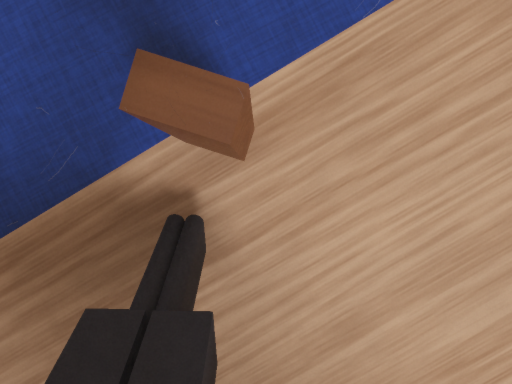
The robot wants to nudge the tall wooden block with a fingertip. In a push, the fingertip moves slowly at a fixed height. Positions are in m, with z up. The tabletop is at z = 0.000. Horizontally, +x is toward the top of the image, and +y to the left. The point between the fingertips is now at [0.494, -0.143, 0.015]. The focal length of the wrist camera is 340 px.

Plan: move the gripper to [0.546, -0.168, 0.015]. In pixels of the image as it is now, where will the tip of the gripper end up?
[242, 117]

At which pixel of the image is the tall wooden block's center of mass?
[207, 122]

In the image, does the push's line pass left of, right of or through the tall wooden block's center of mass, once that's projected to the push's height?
Right of it

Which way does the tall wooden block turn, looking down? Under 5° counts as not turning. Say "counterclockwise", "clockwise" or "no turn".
counterclockwise

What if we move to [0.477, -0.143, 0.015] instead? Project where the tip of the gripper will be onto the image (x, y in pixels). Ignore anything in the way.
[187, 270]
